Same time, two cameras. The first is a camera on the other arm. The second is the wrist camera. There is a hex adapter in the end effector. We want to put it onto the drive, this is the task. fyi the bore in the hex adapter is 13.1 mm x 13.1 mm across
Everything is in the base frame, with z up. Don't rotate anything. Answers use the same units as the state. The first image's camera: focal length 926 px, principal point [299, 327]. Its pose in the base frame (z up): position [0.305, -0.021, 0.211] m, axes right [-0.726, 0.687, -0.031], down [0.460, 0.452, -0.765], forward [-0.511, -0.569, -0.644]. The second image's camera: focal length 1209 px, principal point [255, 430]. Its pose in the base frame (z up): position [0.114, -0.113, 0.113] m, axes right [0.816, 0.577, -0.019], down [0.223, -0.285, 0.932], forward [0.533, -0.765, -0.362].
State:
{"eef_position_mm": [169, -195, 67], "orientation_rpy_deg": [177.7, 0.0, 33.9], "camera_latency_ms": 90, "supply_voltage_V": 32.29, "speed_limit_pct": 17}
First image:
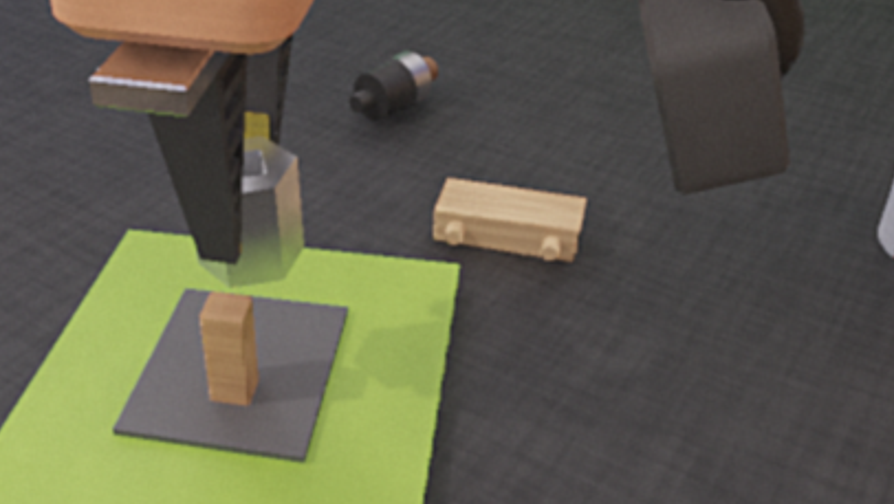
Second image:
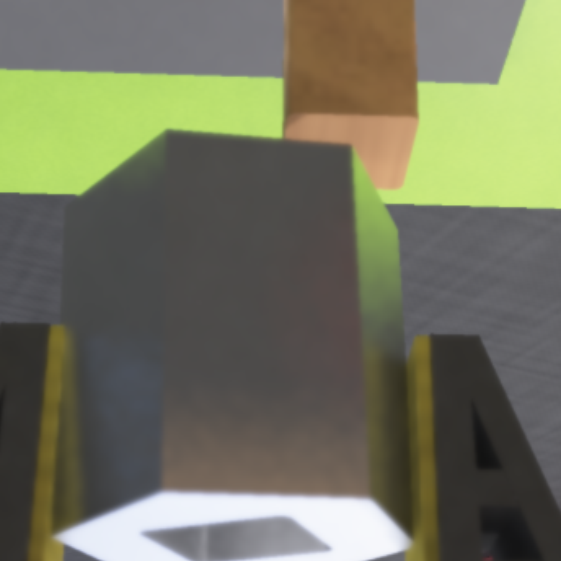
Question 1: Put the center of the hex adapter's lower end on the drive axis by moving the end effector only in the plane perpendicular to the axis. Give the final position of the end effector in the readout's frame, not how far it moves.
[181, -193, 67]
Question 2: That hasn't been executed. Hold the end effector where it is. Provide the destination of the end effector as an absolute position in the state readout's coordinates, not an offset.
[169, -195, 67]
